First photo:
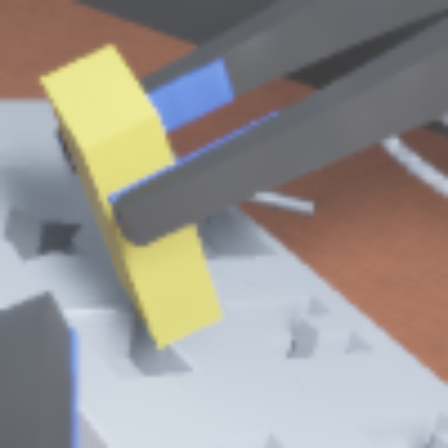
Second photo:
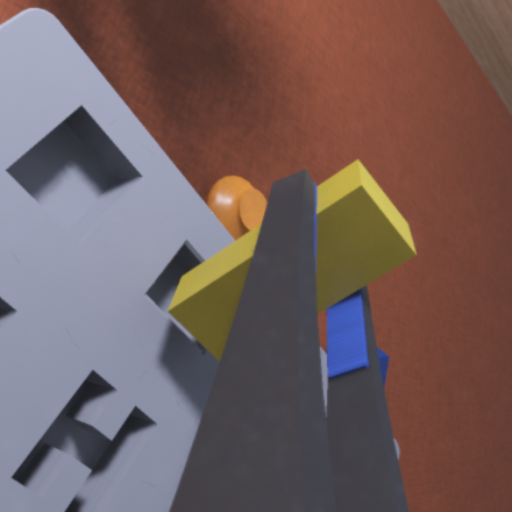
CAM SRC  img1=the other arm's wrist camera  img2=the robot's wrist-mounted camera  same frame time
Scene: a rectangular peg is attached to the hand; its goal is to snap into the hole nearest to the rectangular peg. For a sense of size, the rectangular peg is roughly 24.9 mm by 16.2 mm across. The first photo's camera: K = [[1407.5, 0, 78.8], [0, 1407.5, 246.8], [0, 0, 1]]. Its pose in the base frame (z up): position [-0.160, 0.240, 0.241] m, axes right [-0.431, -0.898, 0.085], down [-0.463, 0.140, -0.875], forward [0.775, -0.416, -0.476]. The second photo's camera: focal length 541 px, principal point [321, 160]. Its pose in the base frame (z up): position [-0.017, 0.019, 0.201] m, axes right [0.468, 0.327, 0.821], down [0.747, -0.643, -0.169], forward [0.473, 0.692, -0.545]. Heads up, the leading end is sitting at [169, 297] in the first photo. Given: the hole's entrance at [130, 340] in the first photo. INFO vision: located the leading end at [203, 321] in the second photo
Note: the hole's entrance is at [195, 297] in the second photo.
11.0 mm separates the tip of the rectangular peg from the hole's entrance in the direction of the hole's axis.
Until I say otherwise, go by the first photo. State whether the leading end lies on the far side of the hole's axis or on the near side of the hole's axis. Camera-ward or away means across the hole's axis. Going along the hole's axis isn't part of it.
Far side

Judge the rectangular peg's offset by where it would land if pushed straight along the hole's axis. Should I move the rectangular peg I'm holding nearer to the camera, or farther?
I should move it nearer.

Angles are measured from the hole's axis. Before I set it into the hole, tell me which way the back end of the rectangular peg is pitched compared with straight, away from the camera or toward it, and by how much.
Toward the camera by 27°

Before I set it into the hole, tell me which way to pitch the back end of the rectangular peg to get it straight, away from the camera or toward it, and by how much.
Away from the camera by 27°

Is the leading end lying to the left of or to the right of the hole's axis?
Right

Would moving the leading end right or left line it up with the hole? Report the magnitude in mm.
6.6 mm left

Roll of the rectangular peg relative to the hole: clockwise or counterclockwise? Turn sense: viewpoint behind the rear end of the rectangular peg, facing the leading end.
Clockwise

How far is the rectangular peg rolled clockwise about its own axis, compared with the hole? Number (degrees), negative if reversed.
6

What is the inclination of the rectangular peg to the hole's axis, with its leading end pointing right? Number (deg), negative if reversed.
21

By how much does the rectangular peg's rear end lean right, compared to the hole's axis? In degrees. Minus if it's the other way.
-21
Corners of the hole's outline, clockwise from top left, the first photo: [66, 312], [138, 307], [196, 369], [121, 376]
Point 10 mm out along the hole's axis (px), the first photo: [138, 302]
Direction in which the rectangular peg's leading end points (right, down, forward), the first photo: [0.27, 0.64, 0.72]
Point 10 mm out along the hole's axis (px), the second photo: [216, 299]
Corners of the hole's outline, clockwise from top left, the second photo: [186, 243], [235, 300], [203, 351], [148, 294]
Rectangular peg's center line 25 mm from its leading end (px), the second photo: [270, 279]
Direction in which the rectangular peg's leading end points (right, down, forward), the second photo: [-0.80, 0.55, 0.24]
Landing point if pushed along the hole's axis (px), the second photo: [180, 318]
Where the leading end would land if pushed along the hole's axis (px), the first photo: [160, 338]

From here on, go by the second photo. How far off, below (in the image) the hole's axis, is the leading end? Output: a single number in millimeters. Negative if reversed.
6.7

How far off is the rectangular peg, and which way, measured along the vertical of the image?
6.7 mm toward the bottom

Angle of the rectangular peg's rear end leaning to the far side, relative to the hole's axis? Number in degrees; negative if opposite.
11

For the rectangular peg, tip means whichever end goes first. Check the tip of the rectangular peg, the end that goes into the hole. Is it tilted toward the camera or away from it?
Toward the camera
